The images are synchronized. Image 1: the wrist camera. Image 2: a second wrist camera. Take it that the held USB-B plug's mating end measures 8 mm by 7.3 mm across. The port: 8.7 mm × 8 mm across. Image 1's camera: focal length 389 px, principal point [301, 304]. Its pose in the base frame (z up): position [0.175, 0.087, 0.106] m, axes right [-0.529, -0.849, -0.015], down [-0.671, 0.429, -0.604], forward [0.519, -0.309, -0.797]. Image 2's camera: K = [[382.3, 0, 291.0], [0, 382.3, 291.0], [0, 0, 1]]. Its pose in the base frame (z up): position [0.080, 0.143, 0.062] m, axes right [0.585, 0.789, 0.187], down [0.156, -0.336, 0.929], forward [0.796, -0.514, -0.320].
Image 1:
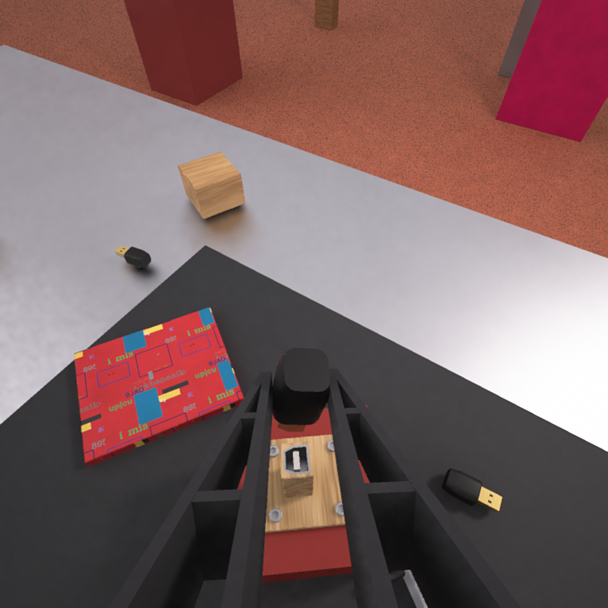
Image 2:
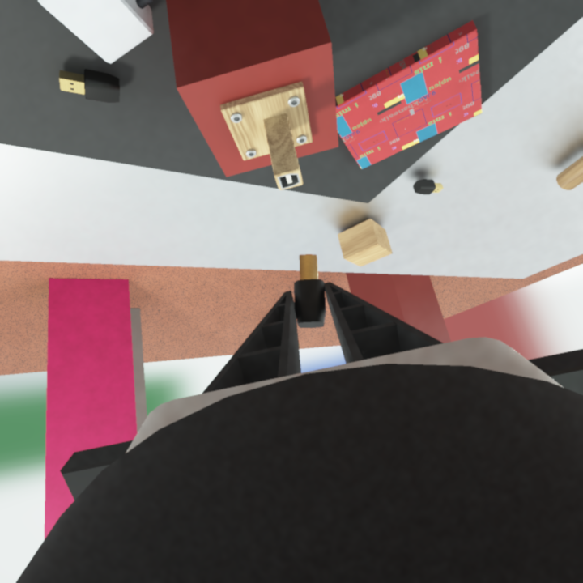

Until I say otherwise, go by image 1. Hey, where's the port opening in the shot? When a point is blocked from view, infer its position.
[296, 459]

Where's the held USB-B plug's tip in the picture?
[289, 418]

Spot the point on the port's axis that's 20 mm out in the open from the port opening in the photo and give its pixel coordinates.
[294, 442]

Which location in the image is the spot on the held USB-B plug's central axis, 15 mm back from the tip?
[297, 396]

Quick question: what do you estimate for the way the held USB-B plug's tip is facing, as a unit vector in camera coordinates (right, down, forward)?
[-0.15, 0.61, 0.78]

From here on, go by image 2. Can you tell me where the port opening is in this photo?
[289, 180]

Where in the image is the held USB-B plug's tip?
[308, 257]

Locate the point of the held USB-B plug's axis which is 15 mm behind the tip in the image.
[309, 290]

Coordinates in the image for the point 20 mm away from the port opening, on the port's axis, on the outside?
[297, 218]

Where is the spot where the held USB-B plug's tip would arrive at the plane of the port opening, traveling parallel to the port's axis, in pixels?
[291, 181]

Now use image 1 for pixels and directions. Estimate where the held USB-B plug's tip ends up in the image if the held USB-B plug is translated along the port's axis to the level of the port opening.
[293, 457]

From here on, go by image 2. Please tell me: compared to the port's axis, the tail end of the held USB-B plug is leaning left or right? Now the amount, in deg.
9.8° left

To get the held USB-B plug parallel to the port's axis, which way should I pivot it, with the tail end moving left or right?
right

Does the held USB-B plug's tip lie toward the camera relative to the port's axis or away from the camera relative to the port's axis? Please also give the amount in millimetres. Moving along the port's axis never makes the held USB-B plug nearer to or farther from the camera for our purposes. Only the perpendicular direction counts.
0.6 mm away

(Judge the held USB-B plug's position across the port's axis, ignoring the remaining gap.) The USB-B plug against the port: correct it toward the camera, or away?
toward the camera

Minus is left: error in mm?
0.9 mm

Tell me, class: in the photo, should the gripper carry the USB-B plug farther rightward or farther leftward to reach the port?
It should carry it farther leftward.

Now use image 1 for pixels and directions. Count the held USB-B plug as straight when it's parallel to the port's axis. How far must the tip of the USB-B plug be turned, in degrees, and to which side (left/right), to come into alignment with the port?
9.8 degrees, right

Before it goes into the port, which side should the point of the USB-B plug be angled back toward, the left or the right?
It should be angled back toward the right.
